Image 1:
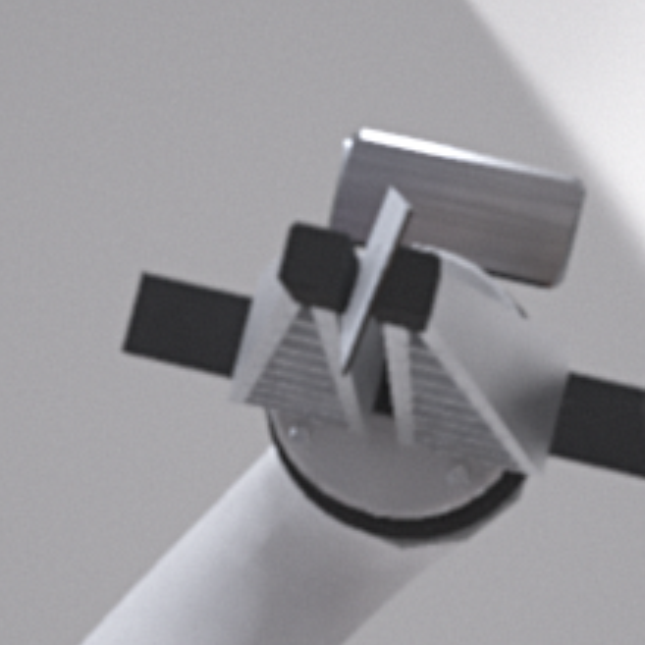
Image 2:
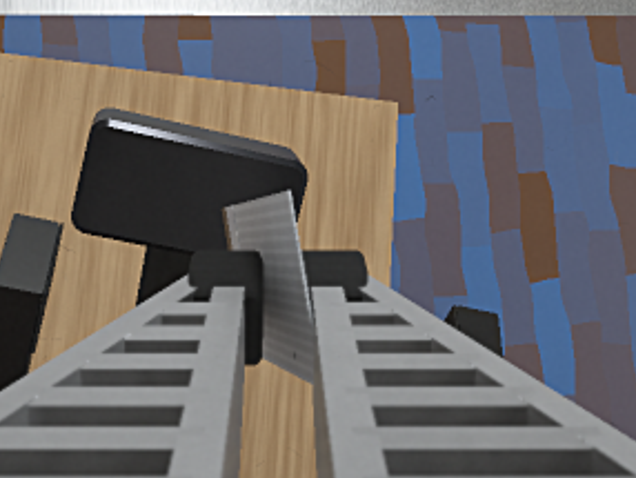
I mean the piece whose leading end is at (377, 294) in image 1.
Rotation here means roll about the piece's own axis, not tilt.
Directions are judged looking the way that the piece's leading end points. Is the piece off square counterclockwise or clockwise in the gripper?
Counterclockwise
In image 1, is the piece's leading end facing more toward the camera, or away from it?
Toward
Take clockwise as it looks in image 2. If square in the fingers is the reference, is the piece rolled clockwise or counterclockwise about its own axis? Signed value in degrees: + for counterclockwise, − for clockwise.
10
